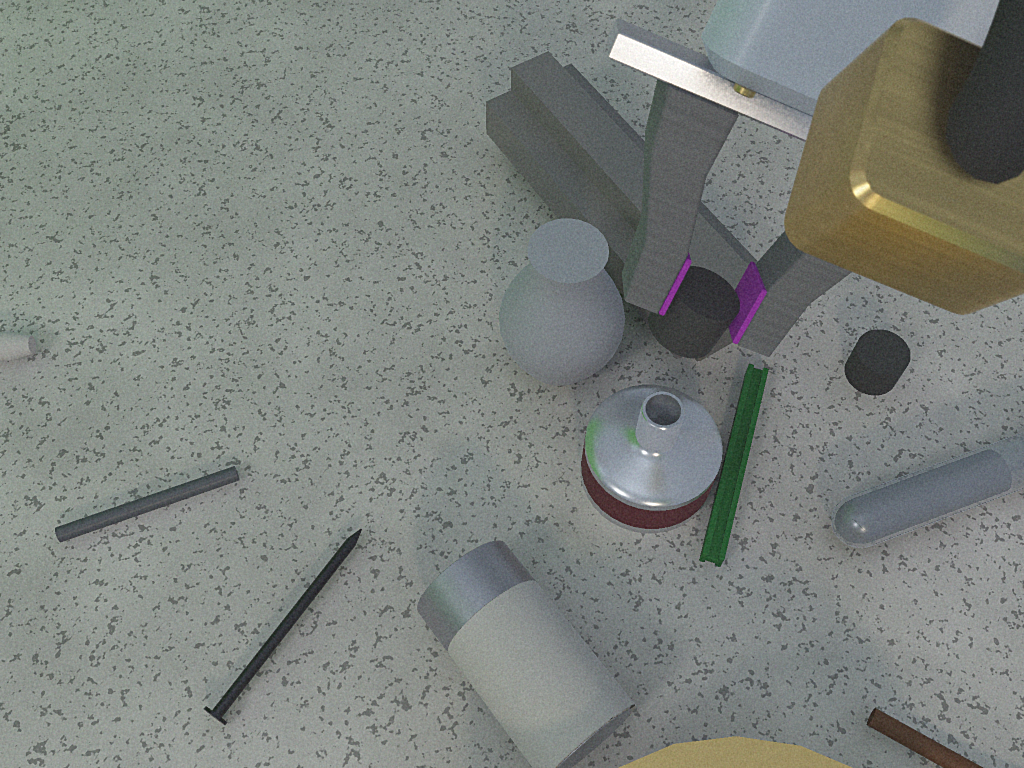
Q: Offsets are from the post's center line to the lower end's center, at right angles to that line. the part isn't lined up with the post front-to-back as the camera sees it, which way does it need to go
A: back, away from the camera
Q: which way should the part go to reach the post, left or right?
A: right
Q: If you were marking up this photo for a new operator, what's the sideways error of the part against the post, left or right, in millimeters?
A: Left, 1.3 mm
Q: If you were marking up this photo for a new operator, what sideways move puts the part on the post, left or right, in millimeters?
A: Right, 1.3 mm
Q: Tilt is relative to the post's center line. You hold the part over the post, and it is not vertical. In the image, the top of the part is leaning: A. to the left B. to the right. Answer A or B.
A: B
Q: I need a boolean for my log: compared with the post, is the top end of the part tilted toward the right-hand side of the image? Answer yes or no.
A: yes
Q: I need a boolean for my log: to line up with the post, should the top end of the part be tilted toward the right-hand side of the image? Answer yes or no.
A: no
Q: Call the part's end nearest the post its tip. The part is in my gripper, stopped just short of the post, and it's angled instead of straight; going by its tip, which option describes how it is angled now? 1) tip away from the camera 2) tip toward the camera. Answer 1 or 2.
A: 2
